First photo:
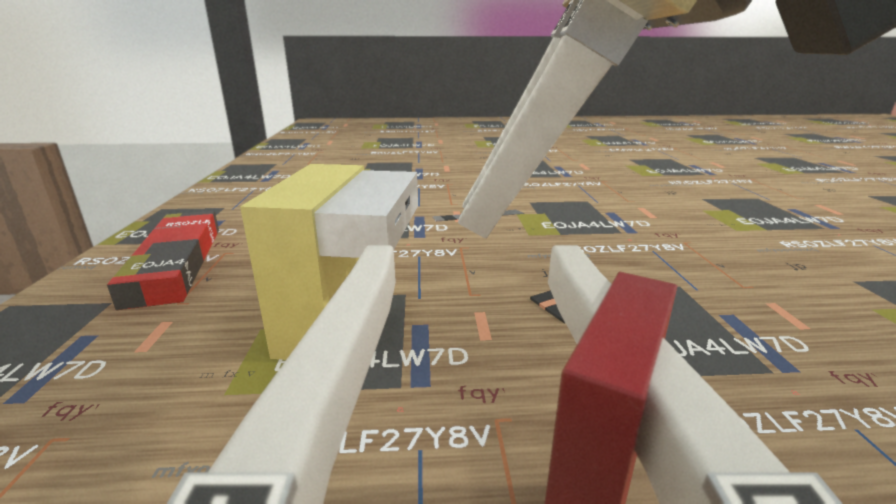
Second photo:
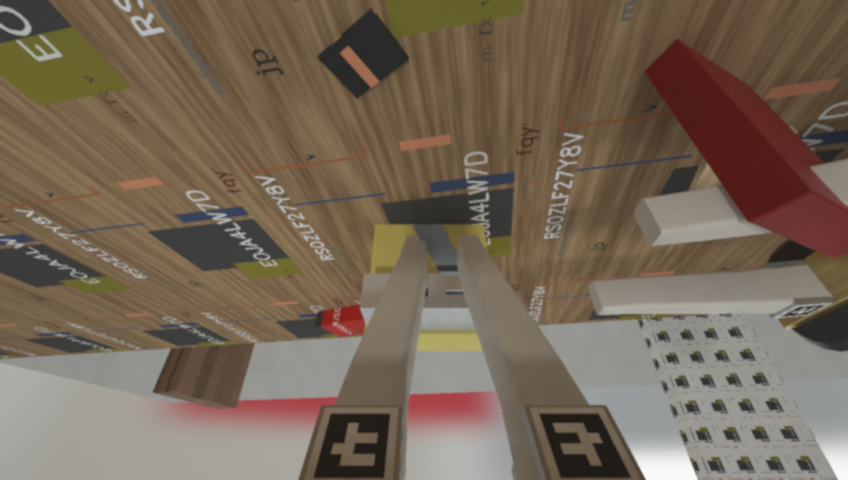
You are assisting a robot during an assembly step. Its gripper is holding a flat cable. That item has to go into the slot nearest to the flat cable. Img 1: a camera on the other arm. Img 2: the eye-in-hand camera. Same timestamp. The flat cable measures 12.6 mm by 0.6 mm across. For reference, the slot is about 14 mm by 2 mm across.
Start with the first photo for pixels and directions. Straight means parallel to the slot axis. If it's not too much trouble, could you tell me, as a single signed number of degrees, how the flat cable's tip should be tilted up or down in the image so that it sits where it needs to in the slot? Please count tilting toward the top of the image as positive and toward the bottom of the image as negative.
+7.2°

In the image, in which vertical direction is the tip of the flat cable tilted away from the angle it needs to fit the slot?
Down

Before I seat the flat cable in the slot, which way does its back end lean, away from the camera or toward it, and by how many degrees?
Away from the camera, by 16.4 degrees.

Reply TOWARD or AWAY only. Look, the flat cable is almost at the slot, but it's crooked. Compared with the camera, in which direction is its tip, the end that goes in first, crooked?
TOWARD

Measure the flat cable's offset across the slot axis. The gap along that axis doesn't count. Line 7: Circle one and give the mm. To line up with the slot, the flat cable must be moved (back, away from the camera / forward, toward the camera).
Forward, toward the camera, 5 mm

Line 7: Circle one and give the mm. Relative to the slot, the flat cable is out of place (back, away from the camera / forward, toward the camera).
Back, away from the camera, 5 mm
